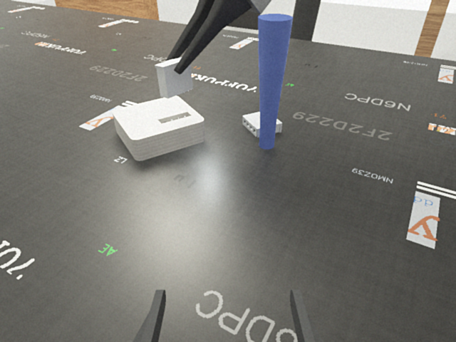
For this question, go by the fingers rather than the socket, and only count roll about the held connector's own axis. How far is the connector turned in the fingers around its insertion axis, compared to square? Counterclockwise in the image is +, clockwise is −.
20°

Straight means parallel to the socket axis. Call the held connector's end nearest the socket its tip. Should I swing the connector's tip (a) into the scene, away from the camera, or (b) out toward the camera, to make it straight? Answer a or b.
a

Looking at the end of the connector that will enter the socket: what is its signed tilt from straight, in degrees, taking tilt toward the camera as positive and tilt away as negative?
4°

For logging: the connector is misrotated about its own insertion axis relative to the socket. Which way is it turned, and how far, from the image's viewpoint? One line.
counterclockwise 20 degrees

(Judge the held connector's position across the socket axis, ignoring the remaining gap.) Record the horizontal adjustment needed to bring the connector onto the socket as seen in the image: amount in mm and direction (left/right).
4.1 mm left
